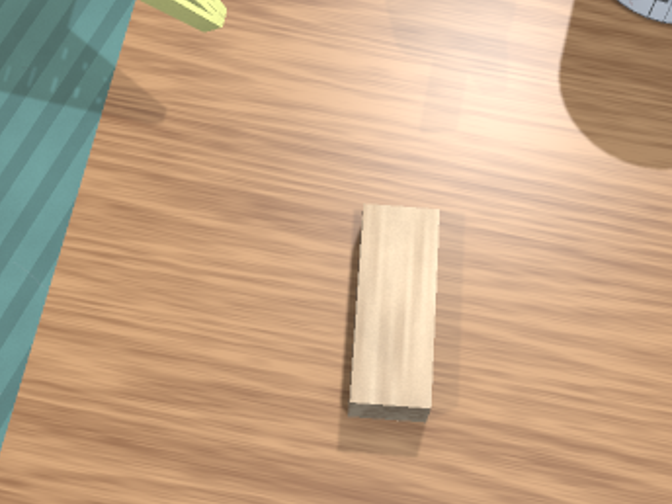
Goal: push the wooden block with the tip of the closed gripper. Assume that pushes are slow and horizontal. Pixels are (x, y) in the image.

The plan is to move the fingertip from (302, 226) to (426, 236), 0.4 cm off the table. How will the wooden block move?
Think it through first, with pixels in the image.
In the image, it goes mostly right.
The center of mass is at (394, 311). Projected to the push's height, it's at (393, 316).
The push's line passes above the center of mass.
Pushing right, above the center of mass, turns it clockwise.
Answer: It slides, and turns clockwise by about 30° (seen from above).
